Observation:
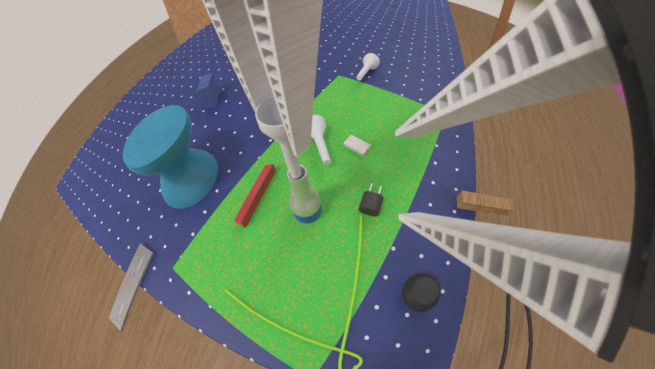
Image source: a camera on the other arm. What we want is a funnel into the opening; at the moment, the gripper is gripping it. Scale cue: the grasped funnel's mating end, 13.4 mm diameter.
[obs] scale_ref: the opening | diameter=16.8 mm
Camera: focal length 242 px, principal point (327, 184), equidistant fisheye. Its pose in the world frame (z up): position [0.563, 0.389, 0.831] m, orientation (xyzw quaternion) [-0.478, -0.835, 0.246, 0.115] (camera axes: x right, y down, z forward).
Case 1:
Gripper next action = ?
Move the funnel 1.6 mm to the right and 5.2 mm away from the viewer. Then guide it straight in.
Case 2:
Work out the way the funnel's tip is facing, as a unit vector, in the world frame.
[0.01, 0.00, -1.00]
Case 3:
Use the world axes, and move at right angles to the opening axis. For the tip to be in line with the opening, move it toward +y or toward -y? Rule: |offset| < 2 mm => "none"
-y
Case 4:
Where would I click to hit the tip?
(295, 174)
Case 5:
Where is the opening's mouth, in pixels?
(296, 172)
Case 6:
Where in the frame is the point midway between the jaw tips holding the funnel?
(286, 137)
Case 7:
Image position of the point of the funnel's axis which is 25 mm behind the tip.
(291, 157)
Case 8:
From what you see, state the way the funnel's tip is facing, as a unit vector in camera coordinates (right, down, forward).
[0.04, 0.53, 0.85]
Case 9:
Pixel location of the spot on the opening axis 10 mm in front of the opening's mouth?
(295, 166)
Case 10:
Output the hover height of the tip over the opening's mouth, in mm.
5.3 mm
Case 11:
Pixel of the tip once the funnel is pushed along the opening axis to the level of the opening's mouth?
(296, 177)
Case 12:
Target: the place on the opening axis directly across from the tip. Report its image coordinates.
(296, 169)
